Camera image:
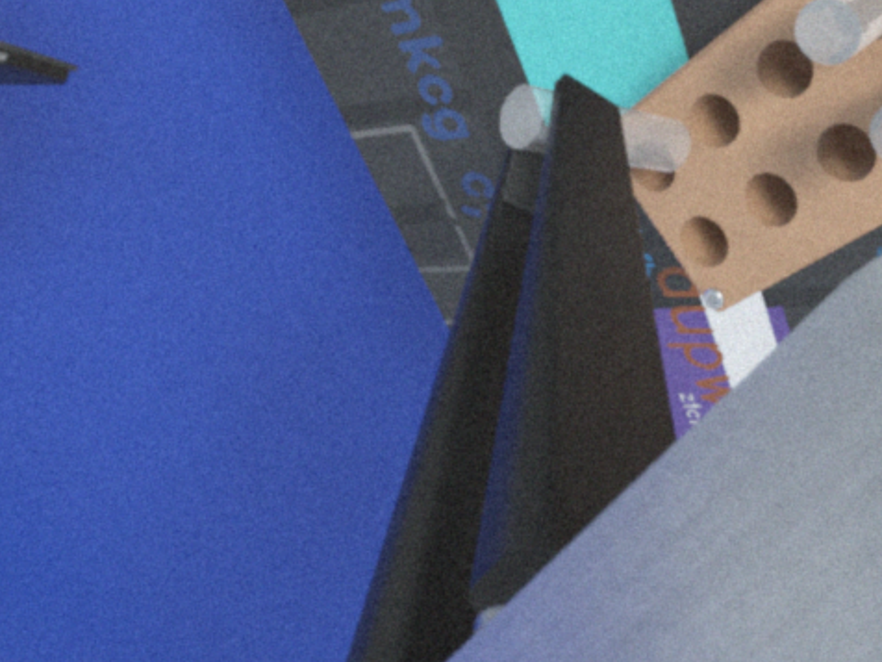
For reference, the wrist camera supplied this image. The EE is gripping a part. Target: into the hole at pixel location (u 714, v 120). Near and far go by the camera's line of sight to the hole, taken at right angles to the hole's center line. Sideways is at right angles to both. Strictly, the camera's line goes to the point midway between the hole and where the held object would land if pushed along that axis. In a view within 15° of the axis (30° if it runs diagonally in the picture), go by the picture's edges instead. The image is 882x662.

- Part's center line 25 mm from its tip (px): [615, 134]
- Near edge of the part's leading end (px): [688, 135]
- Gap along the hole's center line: 7.9 mm
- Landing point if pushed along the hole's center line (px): [683, 138]

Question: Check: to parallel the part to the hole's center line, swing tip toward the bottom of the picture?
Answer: No

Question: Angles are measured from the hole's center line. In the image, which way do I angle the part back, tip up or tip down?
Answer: Tip up

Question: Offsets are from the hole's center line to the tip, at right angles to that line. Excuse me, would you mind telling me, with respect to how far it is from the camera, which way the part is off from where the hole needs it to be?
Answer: Too far from the camera

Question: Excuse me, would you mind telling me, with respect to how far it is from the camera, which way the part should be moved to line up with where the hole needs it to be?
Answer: Nearer the camera
